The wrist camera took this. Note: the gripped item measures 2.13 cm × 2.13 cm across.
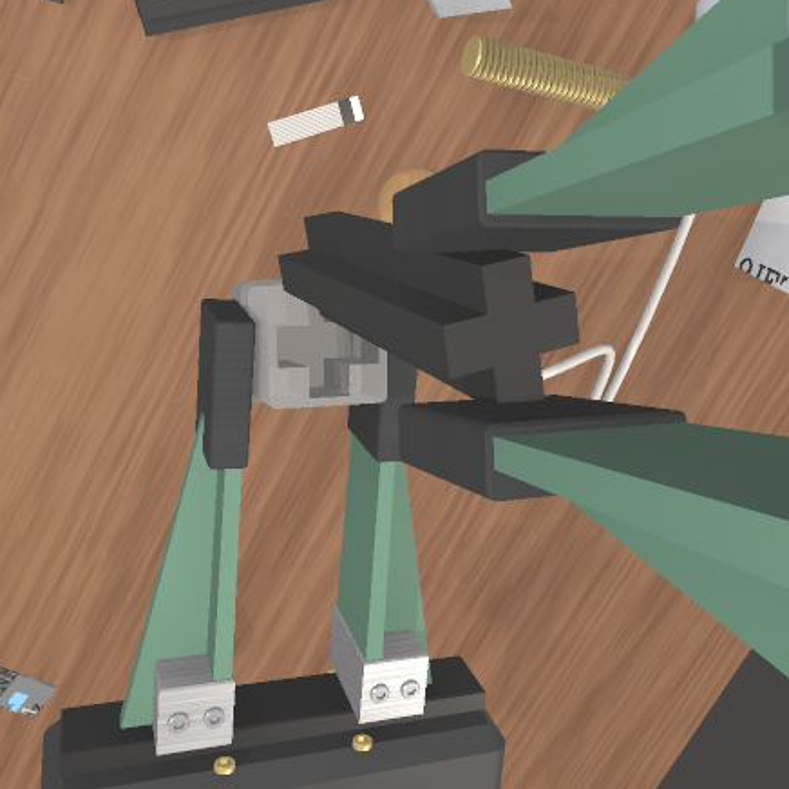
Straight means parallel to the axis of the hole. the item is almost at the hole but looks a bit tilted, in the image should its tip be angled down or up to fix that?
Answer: its tip should be angled down.

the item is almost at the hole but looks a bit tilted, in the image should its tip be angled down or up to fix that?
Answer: its tip should be angled down.

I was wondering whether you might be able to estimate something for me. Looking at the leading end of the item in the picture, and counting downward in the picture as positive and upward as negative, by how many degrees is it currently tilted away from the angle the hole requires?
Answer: -9°

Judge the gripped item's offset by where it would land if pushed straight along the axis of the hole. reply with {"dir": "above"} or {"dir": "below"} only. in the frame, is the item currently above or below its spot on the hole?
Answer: {"dir": "above"}

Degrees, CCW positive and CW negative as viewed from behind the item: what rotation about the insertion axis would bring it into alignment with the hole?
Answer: -11°

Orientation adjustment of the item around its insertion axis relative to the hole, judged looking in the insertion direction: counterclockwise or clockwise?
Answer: clockwise

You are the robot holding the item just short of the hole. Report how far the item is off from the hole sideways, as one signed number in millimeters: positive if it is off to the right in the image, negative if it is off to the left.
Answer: -0.7 mm

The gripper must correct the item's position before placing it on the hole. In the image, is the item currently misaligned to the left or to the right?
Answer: To the left

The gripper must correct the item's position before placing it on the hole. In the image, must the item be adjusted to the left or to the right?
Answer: To the right

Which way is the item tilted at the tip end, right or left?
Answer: Left

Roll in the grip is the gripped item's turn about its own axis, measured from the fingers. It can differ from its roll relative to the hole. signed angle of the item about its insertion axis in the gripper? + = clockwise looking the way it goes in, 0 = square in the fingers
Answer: -12°
